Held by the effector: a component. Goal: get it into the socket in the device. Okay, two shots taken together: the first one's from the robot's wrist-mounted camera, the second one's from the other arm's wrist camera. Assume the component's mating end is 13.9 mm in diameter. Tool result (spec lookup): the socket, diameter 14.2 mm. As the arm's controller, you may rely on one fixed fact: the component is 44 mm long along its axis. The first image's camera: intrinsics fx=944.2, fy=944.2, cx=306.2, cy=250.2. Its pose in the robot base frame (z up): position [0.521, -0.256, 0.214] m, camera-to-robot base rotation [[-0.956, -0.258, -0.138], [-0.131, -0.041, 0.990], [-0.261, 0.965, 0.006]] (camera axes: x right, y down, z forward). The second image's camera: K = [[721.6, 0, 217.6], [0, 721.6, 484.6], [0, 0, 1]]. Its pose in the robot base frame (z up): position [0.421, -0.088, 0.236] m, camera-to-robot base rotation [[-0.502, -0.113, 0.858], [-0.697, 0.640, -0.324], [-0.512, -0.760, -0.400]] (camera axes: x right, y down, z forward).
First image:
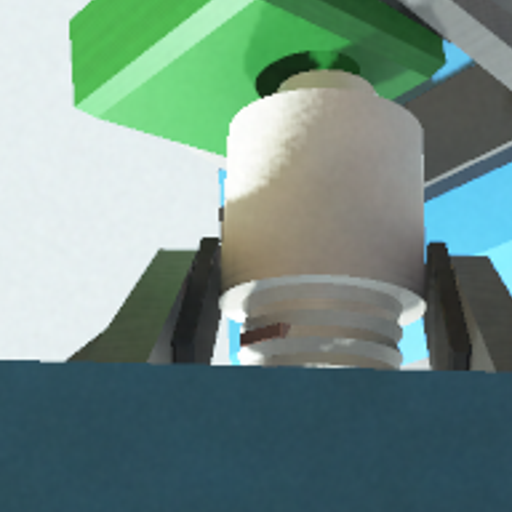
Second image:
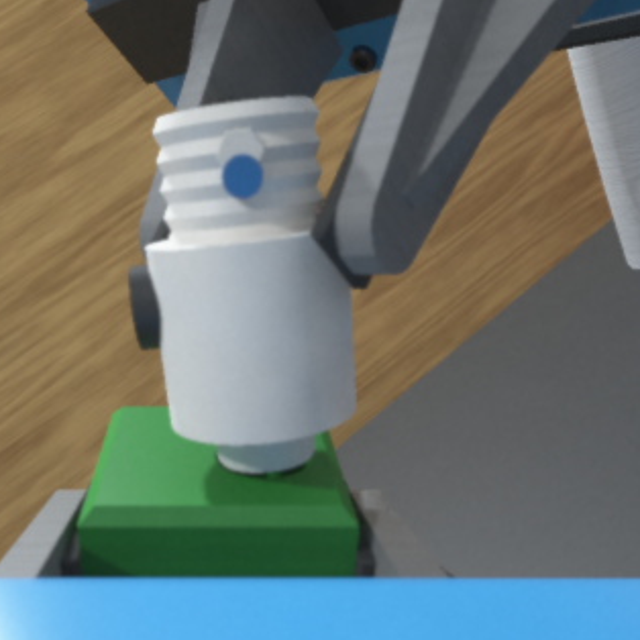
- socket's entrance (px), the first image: [307, 80]
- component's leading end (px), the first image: [326, 95]
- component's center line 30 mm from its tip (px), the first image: [321, 309]
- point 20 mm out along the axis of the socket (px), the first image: [329, 217]
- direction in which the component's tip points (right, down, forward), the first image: [0.03, -0.94, 0.35]
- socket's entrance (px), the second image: [262, 455]
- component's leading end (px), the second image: [266, 454]
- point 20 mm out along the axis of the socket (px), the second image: [267, 322]
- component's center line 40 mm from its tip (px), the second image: [237, 148]
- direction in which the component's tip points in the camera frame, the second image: [0.11, 0.92, 0.38]
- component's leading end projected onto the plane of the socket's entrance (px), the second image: [266, 464]
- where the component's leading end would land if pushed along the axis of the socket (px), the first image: [324, 85]
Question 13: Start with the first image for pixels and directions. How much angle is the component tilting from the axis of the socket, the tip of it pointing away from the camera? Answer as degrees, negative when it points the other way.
1.0
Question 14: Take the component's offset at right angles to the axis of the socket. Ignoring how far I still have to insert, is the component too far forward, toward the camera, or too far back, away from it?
It's too far back.
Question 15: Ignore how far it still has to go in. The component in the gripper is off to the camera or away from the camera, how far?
Away from the camera, 2.1 mm.
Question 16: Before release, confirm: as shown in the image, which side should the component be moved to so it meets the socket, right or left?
Left
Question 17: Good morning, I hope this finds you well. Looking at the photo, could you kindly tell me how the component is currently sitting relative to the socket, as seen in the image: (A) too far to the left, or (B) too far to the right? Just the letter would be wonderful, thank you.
B
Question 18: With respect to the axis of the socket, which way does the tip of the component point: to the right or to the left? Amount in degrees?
right, 9.3 deg
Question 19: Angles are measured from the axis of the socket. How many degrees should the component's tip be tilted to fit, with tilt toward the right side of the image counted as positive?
-9.3°
